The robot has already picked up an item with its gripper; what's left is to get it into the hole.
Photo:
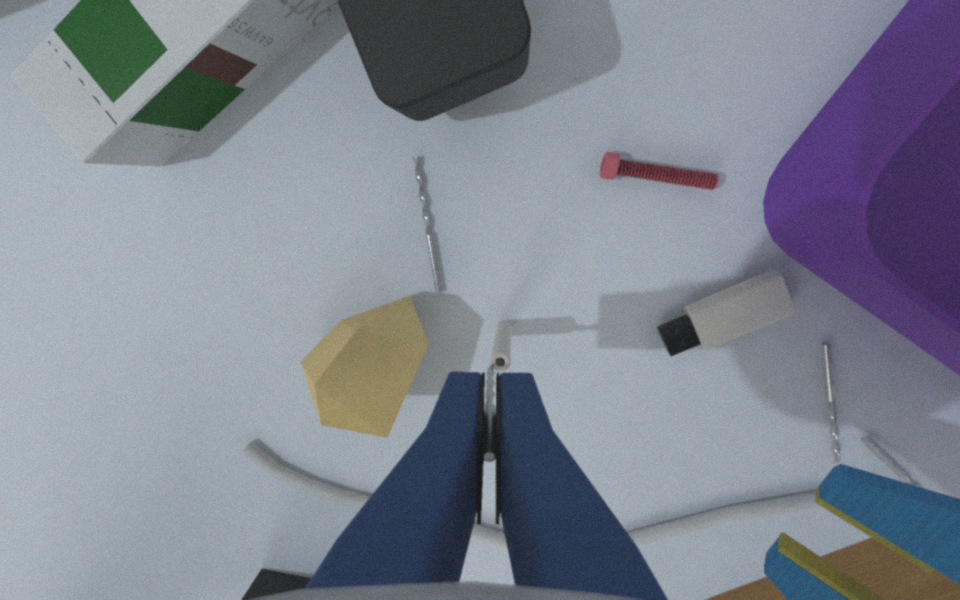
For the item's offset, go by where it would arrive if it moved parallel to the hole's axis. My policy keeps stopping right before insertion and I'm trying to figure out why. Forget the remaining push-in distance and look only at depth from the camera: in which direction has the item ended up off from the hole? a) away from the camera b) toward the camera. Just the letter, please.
a

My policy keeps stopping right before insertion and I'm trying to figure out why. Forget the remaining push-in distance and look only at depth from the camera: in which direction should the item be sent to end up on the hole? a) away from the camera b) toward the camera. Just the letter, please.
b

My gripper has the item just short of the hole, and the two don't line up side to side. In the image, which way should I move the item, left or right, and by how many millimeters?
Right, 2.7 mm

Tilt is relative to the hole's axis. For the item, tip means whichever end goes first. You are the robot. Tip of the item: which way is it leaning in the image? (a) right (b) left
b

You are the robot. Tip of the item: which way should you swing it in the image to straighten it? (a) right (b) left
a

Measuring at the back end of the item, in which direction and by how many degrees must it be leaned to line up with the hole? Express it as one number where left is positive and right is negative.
+3°
